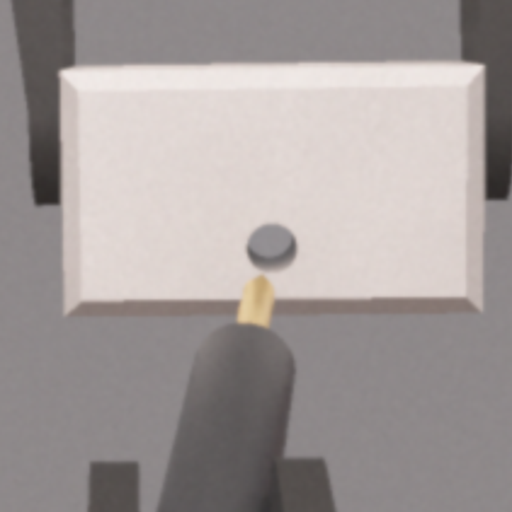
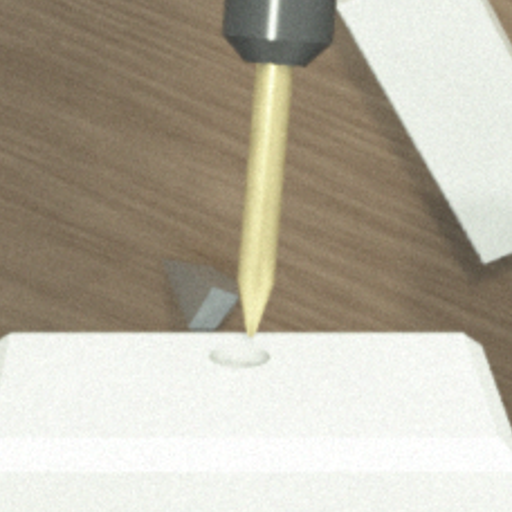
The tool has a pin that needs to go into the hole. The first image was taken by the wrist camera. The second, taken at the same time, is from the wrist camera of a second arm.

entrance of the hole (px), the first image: (271, 248)
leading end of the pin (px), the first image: (262, 276)
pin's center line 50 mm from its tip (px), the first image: (219, 496)
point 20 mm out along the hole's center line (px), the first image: (276, 270)
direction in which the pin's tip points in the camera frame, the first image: [0.12, -0.35, 0.93]
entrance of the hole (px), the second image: (239, 356)
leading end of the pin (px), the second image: (250, 337)
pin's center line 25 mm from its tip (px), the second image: (278, 29)
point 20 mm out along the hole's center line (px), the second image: (242, 117)
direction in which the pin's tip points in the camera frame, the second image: [-0.08, 0.99, 0.15]
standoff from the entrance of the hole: 1 mm
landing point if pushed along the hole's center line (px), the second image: (250, 344)
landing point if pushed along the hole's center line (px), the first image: (262, 275)
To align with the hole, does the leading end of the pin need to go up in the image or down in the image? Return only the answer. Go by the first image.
up
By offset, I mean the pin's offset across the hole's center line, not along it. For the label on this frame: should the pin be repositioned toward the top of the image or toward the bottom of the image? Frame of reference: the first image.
Top
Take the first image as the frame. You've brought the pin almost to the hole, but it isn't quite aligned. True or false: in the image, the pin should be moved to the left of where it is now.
False
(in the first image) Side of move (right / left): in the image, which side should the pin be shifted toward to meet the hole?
Right
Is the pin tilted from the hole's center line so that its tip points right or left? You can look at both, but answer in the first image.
right
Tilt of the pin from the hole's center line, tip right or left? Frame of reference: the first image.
right
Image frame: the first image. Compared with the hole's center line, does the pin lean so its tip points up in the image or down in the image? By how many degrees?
up, 14 degrees
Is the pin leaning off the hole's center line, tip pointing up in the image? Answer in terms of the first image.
yes
